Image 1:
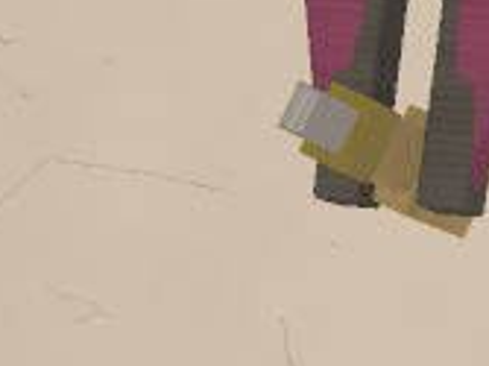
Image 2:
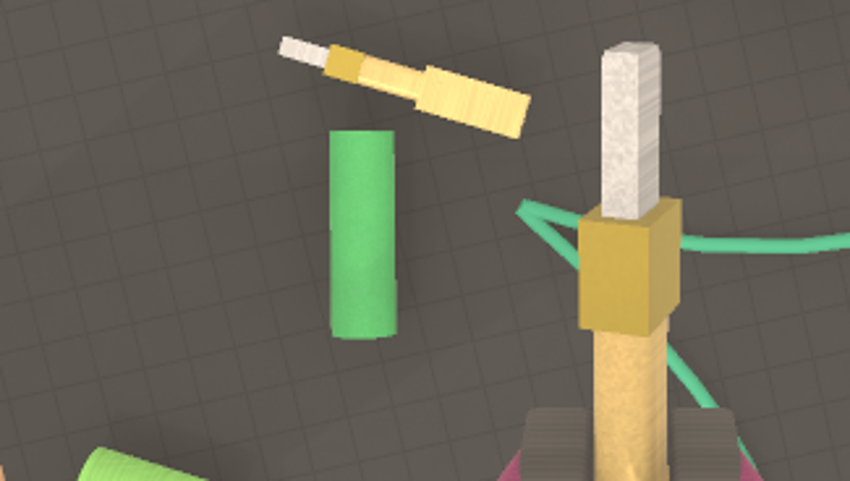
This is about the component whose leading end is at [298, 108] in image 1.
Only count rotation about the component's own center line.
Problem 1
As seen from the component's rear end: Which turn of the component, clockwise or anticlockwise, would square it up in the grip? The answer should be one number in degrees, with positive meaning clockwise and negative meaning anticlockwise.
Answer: 20
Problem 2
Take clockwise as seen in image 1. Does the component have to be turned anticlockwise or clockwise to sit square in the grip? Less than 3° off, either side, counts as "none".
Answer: anticlockwise
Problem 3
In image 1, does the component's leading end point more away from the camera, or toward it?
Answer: toward
